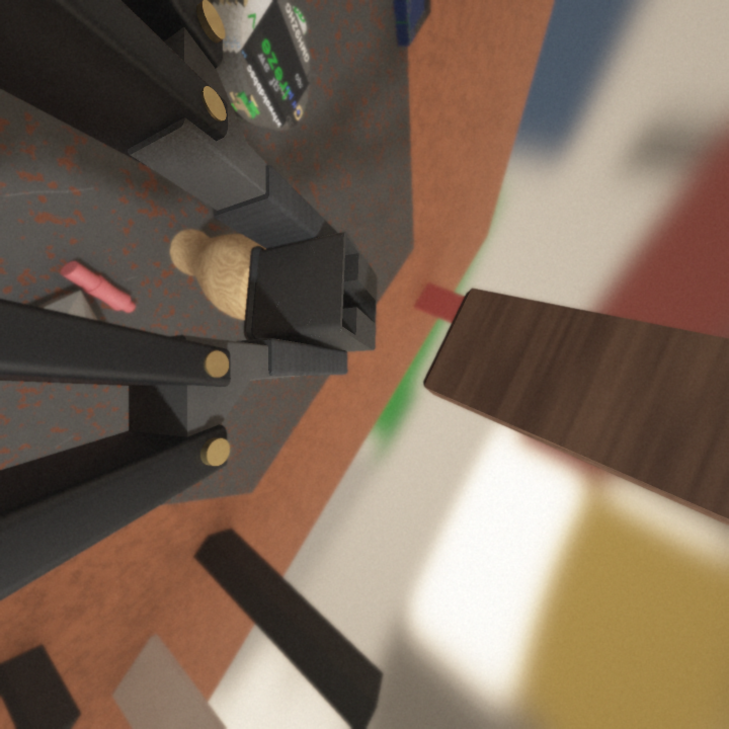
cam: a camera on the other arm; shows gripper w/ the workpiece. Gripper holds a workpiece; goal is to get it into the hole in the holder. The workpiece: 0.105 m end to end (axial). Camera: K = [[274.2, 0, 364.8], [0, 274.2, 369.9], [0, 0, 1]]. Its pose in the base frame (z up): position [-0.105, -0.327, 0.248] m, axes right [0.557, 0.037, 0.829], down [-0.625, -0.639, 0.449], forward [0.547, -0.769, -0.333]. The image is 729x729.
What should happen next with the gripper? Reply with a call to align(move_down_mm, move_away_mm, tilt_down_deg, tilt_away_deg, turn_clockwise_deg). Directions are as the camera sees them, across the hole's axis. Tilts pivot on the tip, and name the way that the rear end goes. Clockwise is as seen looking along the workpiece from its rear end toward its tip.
align(-18.6, 6.0, -19, 17, -7)

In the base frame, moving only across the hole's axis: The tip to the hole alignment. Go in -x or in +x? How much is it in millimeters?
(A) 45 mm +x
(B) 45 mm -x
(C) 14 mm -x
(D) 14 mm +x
D

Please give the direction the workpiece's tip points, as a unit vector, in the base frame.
[0.08, -0.21, -0.97]

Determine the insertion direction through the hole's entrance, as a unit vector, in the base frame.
[-0.34, -0.32, -0.88]

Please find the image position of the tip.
(453, 353)

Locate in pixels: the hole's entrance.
(361, 297)

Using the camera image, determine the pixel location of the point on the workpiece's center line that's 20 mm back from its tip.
(532, 380)

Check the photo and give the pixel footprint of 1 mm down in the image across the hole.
3.2

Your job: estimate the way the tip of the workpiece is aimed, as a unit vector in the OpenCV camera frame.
[-0.77, -0.35, 0.53]

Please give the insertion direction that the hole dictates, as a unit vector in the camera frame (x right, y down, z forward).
[-0.93, 0.02, 0.36]

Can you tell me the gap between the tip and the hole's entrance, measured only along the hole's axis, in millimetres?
28

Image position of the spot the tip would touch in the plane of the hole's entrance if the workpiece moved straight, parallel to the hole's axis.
(360, 357)

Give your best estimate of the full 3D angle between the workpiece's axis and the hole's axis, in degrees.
26
